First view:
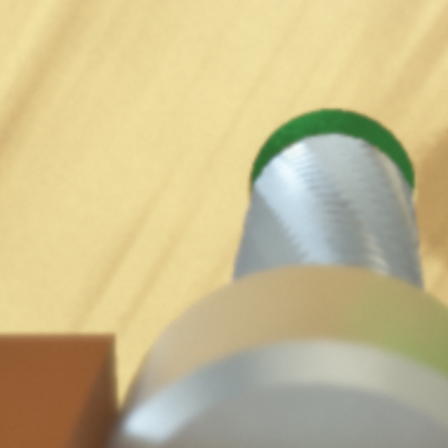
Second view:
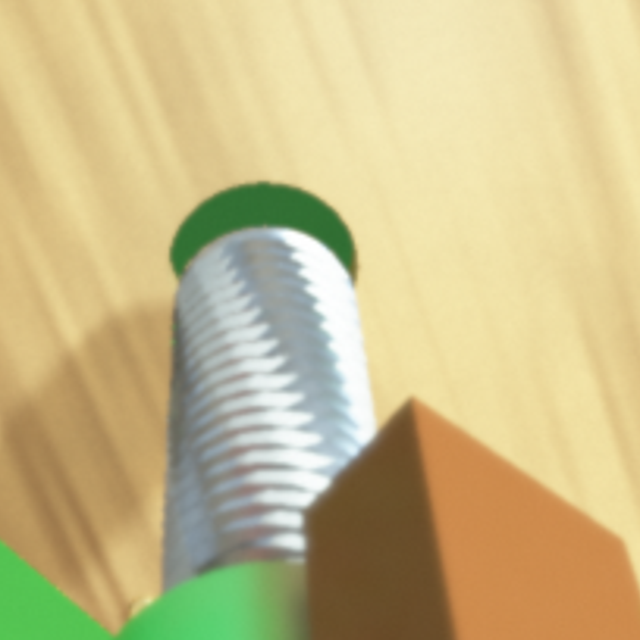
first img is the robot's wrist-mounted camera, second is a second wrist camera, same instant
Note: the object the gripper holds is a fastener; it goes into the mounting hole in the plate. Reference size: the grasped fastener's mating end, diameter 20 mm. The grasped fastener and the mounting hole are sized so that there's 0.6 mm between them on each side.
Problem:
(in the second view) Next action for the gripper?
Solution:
It's lined up and straight, so slide it straight in.
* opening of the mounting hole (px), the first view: (332, 191)
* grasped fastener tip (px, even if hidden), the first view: (331, 212)
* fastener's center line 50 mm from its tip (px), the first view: (324, 366)
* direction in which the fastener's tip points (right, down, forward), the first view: [0.00, -0.33, 0.94]
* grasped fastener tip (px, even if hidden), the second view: (263, 305)
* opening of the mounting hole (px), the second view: (262, 268)
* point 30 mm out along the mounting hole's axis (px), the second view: (272, 408)
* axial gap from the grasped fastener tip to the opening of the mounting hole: 9.0 mm
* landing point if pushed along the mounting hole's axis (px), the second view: (261, 267)
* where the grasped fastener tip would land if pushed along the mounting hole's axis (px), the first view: (332, 193)
